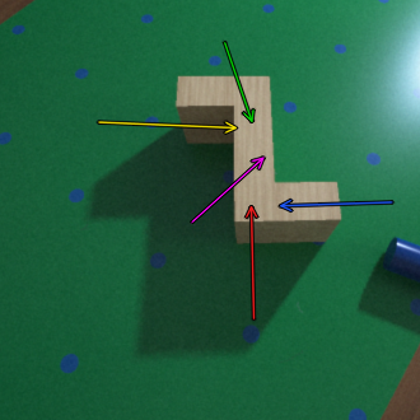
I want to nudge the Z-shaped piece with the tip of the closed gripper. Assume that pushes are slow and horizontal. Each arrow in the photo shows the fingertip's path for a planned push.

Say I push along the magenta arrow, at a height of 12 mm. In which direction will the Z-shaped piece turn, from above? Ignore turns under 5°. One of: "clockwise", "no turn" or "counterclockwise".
counterclockwise
